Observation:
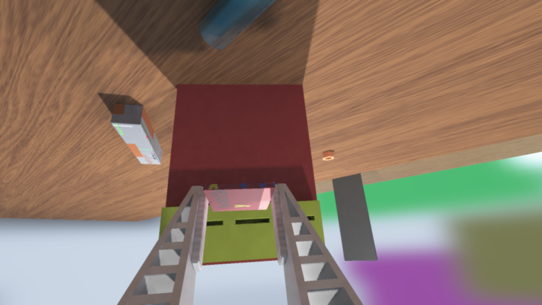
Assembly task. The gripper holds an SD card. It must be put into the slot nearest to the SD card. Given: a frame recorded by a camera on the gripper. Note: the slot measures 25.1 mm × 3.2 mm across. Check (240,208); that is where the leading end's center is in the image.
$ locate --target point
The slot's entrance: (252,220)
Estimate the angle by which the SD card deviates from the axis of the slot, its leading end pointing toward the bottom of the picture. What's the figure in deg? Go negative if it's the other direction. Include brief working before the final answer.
Leading end at (240,208)
30 mm back along its center line: (239,187)
If it were straight, that would be at (236,195)
The difference has a component of 8.1 px toward the top of the picture
At about 2.92 px/mm, that's 8.1 / 2.92 = 2.8 mm
Its tail end leans asin(2.8 / 30) = 5° that way, so its leading end points toward the bottom of the picture
=> +5
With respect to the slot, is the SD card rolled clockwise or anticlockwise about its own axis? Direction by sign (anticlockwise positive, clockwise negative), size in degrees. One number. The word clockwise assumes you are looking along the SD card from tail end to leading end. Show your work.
Across its leading end, its midline runs from (213,209) to (266,207)
Matched to the slot, that would run from (213,209) to (266,207)
So it's rolled about 0°
=> 0
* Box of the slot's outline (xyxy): [235, 217, 269, 224]
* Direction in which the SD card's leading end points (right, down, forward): [-0.11, 0.44, 0.89]
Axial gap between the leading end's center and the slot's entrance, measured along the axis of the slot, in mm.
Unclear when looking along the axis: probably 61 to 80 mm. A side view would help.
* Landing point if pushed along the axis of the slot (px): (244,221)
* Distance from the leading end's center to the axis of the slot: 6.2 mm
